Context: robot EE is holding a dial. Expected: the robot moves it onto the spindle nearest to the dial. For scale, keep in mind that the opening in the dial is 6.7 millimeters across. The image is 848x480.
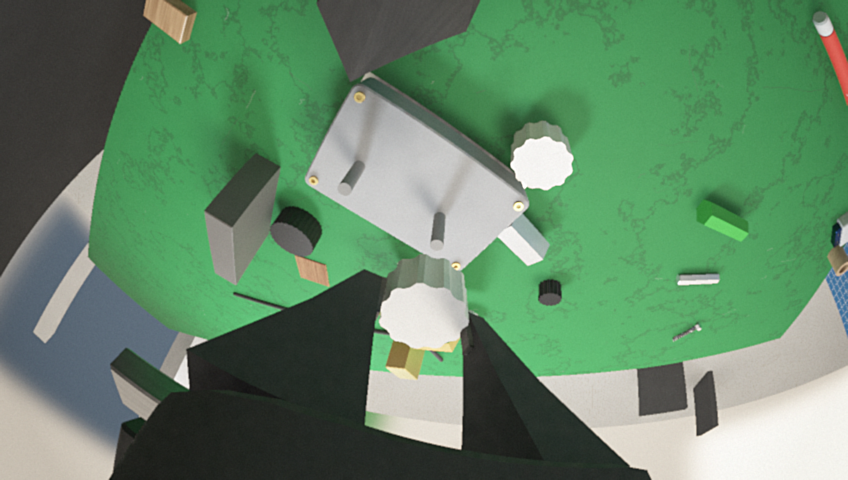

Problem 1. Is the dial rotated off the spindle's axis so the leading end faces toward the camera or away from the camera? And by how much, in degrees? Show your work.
If it were straight, the dial would be seen about 46° from end-on
It's seen about 38° from end-on
Its rear end leans 46 - 38 = 8° toward the camera, so its leading end points away from the camera
Final answer: Away, 8 deg

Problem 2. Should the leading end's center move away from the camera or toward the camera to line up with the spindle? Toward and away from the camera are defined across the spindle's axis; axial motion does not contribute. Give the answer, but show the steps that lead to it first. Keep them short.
Leading end at (425, 288), spindle at (436, 245)
Gap along the axis ≈ 32.2 mm
Pushed straight on, it lands at (432, 237)
Its miss has a component of 7.9 px toward the camera
Scale that way ≈ 1.71 px/mm
Offset = 7.9 / 1.71 = 4.6 mm
Final answer: Away

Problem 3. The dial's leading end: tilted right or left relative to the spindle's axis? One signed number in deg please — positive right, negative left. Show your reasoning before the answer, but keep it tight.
Leading end at (425, 288)
10 mm back along its center line: (424, 305)
If it were straight, that would be at (423, 308)
The difference has a component of 0.9 px right
At about 2.82 px/mm, that's 0.9 / 2.82 = 0.3 mm
Its rear end leans asin(0.3 / 10) = 2° that way, so its leading end points left
Final answer: -2
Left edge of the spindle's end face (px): (429, 244)
